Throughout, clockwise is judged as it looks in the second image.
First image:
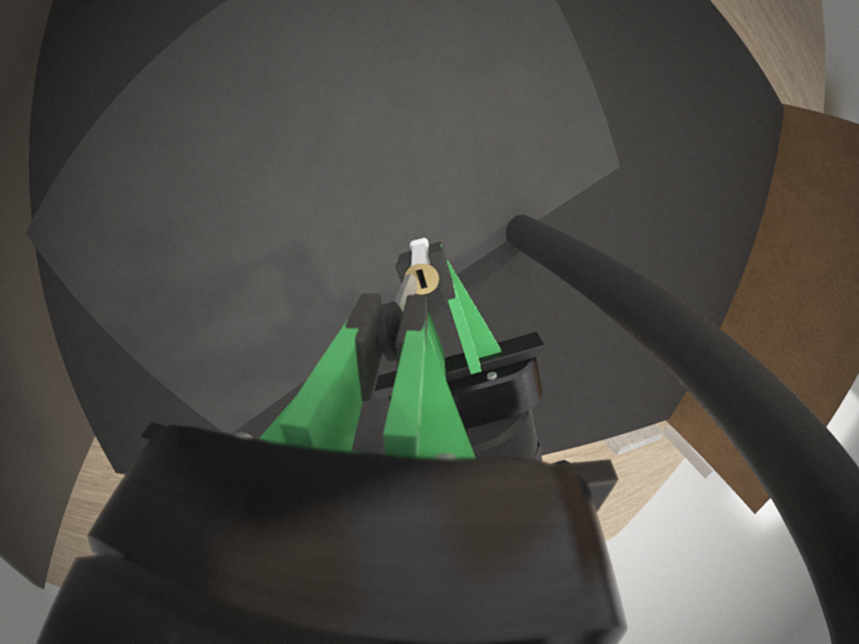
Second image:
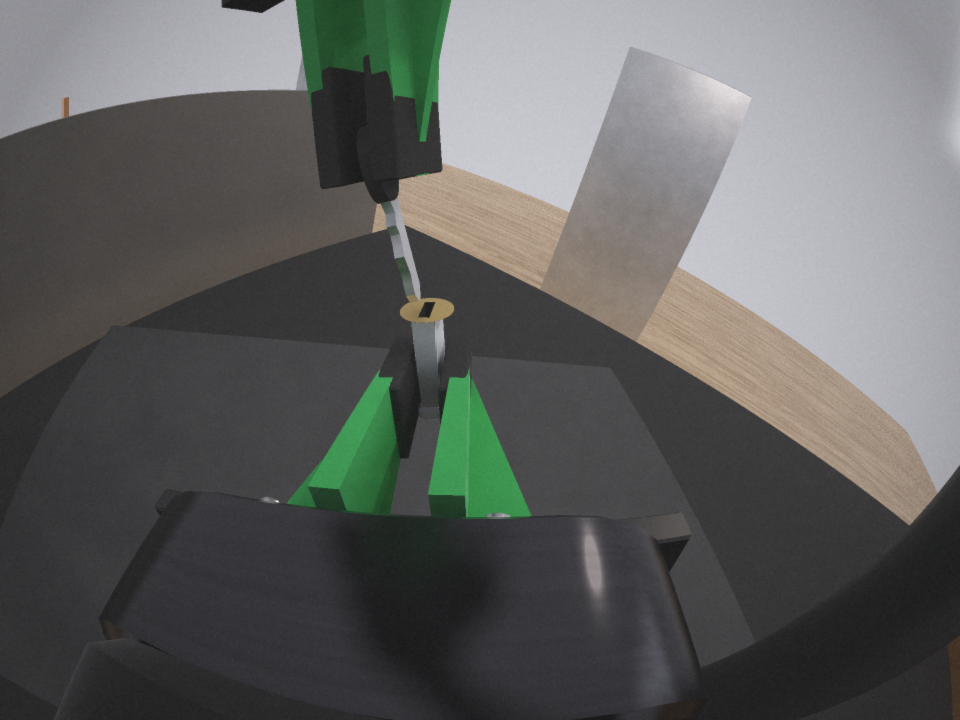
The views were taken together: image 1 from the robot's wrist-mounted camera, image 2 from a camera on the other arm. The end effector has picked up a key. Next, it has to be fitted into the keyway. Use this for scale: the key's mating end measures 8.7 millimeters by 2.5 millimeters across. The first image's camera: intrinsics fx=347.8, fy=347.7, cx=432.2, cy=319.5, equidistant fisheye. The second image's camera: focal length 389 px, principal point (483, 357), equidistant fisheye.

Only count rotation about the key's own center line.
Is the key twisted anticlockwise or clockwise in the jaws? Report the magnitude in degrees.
Anticlockwise, 19°
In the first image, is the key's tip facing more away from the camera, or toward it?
Away
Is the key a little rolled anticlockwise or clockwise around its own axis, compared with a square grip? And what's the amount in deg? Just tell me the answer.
Anticlockwise, 19°
